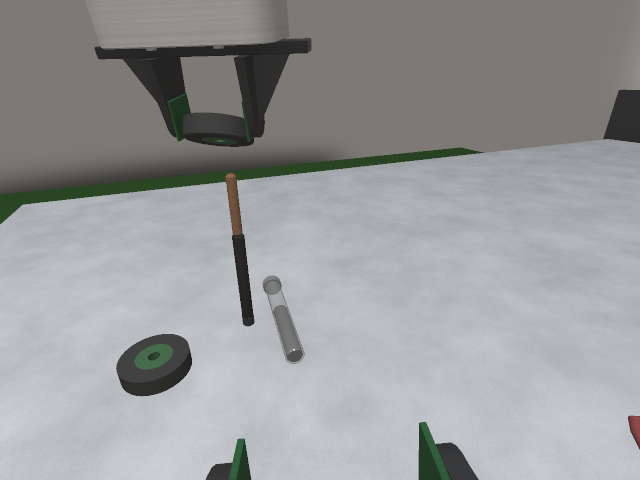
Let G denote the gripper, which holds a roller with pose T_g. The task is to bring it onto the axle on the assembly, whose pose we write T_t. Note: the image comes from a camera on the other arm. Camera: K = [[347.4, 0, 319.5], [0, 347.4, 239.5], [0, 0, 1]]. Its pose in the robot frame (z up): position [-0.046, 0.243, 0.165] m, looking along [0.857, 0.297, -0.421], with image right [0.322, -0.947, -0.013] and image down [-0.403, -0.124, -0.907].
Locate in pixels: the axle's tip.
(230, 174)
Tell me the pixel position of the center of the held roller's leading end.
(219, 141)
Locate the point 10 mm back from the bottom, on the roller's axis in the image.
(219, 124)
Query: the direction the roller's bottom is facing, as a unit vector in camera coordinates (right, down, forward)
[-0.04, 0.99, 0.09]
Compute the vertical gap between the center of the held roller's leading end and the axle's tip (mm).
18 mm
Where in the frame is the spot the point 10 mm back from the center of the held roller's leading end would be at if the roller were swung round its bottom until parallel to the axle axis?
(217, 123)
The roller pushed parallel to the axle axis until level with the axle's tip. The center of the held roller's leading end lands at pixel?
(223, 171)
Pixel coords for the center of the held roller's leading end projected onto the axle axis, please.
(226, 143)
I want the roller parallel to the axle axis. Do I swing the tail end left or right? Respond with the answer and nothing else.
Left
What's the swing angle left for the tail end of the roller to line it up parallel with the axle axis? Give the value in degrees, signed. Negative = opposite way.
8
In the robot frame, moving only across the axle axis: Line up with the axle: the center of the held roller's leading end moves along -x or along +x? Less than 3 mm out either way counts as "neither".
-x
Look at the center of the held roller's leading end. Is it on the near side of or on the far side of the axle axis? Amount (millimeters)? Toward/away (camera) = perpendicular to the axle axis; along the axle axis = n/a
Can't tell exactly from this view: somewhere between 1 mm to the far side and 12 mm to the far side. A closer look or another angle would help.
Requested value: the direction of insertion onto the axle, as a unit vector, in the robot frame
[0.00, 0.00, -1.00]
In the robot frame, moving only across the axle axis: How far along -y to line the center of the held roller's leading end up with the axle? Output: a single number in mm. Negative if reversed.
9
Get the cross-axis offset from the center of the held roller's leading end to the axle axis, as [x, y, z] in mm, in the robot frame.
[-5.4, -8.5, 0.0]
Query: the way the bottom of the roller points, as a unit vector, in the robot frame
[-0.33, -0.06, -0.94]
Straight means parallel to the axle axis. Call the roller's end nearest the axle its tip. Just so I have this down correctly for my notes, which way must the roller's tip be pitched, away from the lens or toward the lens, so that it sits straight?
Away
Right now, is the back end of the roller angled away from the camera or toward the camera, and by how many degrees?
Away from the camera, 18 degrees
